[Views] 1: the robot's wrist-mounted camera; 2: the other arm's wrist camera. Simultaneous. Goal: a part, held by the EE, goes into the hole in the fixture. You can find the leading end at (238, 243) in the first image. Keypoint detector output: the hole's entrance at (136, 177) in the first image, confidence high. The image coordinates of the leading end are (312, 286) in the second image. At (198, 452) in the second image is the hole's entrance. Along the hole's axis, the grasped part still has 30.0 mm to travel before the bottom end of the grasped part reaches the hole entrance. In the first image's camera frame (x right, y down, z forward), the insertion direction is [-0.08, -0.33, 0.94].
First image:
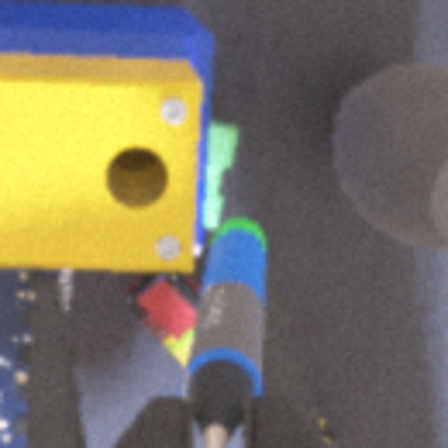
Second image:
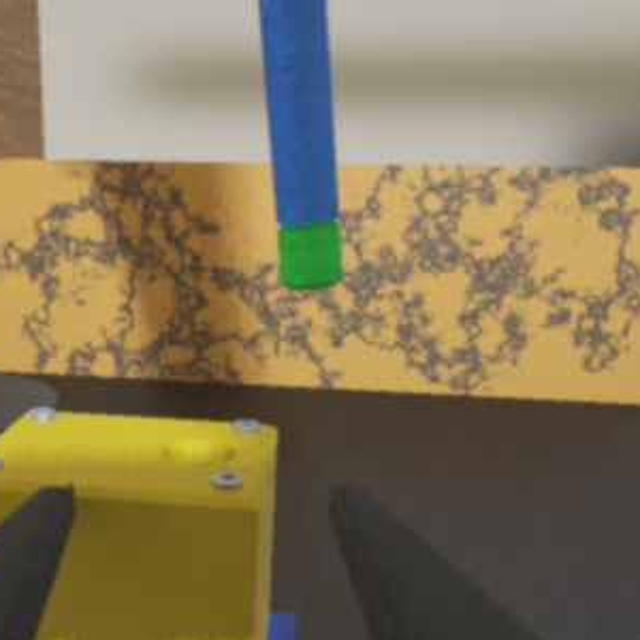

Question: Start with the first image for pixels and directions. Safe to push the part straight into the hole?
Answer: No. Swing the part's rear end 7° right, pivoting on its leading end. Move the part 17.7 mm left and 6.3 mm toward the top of the picture. Then guide it straight in.
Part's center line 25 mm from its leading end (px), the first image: (234, 278)
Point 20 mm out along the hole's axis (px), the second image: (200, 338)
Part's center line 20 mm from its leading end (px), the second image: (302, 148)
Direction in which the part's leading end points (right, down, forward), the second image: [0.11, 0.95, 0.29]
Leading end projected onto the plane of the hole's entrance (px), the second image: (301, 471)
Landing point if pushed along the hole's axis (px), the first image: (224, 206)
